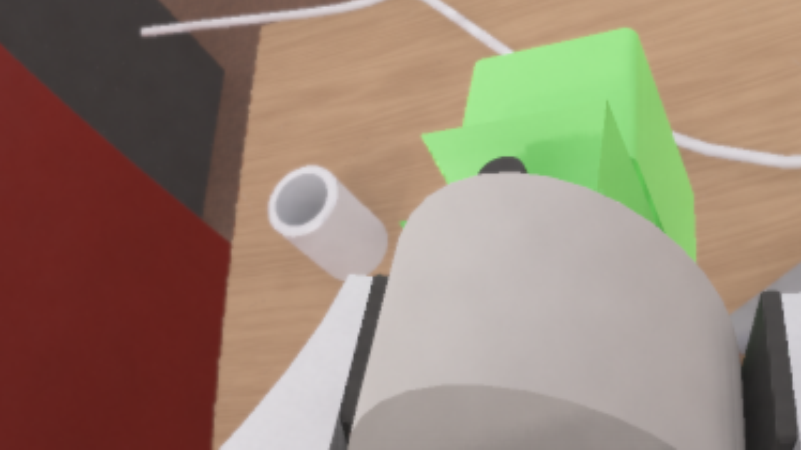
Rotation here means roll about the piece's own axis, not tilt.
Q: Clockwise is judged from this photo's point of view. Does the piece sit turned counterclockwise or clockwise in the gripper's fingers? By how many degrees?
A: Counterclockwise, 19 degrees
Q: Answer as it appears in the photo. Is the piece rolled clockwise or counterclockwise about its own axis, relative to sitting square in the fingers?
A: Counterclockwise
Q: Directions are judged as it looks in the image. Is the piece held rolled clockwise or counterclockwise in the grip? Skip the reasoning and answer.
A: Counterclockwise
